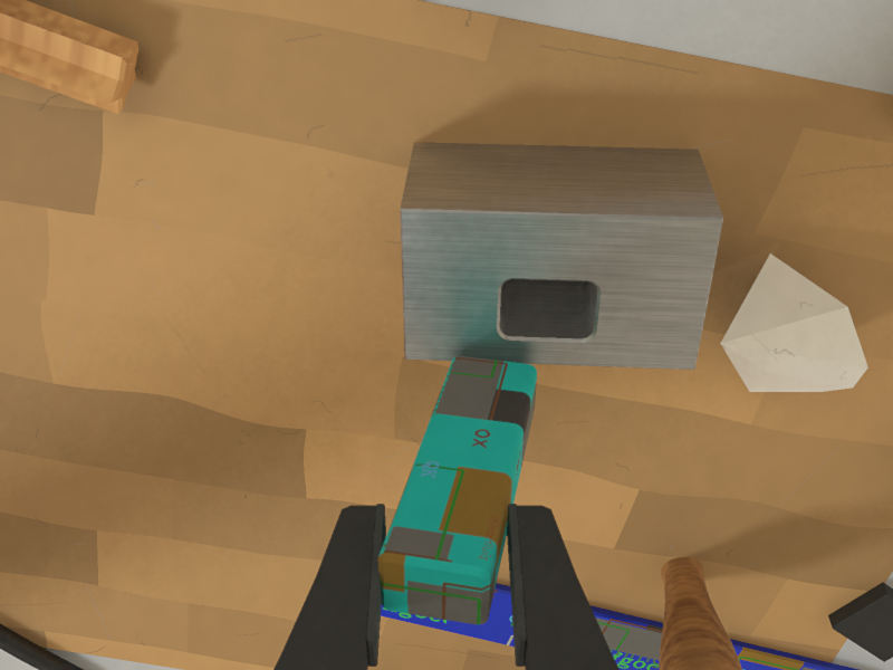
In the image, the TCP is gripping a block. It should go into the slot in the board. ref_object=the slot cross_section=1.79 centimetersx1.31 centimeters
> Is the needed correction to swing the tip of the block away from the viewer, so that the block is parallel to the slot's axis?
no
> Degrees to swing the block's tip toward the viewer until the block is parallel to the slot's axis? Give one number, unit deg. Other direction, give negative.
4
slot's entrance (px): (547,311)
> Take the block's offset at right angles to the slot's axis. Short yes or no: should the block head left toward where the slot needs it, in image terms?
No
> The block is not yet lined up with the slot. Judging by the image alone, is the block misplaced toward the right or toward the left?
Toward the left
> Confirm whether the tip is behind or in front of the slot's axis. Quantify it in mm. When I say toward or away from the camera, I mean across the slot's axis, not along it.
behind, 14.9 mm
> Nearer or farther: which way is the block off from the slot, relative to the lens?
Farther
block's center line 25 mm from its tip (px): (471,461)
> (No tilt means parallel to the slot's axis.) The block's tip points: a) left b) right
b
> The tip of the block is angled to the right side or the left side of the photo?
It is angled to the right side.
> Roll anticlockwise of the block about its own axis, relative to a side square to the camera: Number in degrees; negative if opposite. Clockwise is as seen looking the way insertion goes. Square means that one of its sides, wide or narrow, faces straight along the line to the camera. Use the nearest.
12
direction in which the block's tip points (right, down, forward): [0.20, -0.51, 0.84]
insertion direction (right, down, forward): [0.06, -0.58, 0.82]
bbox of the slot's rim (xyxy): [499, 280, 599, 341]
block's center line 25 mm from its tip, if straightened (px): (491,471)
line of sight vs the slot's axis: 34 degrees
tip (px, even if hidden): (494,382)
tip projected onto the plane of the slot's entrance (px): (494,374)
